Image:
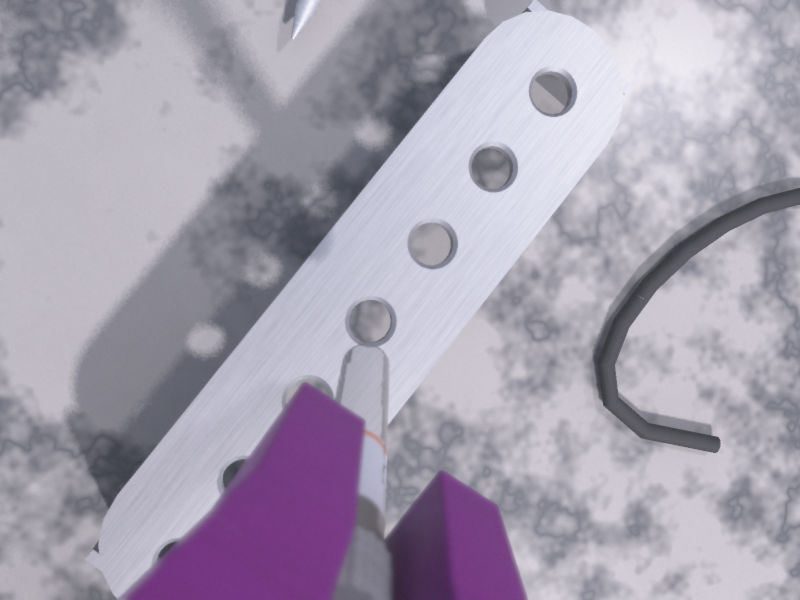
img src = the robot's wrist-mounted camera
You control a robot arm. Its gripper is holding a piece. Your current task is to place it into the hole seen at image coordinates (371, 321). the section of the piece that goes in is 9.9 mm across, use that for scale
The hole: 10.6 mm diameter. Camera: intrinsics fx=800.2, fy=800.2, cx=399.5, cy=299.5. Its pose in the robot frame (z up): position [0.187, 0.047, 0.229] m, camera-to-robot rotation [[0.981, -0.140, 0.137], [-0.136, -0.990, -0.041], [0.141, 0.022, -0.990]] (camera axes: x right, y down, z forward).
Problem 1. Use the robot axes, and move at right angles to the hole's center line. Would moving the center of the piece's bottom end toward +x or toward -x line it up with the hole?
+x

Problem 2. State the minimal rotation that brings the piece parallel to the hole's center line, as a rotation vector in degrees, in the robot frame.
[-14, 10, 0]

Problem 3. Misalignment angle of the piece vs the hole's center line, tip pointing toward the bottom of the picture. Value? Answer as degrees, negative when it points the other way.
-15

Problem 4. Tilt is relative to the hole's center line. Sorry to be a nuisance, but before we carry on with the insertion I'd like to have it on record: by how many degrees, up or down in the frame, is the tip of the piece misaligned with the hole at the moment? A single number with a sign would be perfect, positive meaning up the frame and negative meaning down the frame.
+15°

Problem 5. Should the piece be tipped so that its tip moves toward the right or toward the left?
Its tip should move toward the left.

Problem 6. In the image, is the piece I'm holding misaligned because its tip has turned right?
Yes

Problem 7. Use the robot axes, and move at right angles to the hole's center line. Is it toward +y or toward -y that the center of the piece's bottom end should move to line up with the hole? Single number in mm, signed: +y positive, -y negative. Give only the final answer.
+7

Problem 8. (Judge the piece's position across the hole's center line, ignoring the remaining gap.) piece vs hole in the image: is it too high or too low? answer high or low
low

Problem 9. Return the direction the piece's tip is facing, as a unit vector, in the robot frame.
[0.17, 0.23, -0.96]

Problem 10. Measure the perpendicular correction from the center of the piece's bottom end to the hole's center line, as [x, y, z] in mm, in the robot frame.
[5.0, 6.9, 0.0]

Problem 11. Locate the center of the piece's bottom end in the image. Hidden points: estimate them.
(365, 364)

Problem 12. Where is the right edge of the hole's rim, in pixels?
(392, 321)

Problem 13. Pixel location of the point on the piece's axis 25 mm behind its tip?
(360, 414)

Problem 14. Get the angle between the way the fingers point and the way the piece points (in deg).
0

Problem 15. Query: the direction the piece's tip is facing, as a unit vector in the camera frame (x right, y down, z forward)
[0.00, -0.28, 0.96]

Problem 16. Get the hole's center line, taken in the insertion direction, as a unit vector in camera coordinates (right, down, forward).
[-0.14, -0.02, 0.99]

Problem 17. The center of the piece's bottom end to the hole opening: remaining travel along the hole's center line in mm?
Hard to tell when looking along the axis: about 13 to 34 mm. A side view would settle it.

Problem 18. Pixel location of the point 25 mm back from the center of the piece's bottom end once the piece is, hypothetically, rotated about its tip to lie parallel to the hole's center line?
(380, 379)

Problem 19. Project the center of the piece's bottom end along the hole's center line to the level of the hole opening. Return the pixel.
(354, 352)
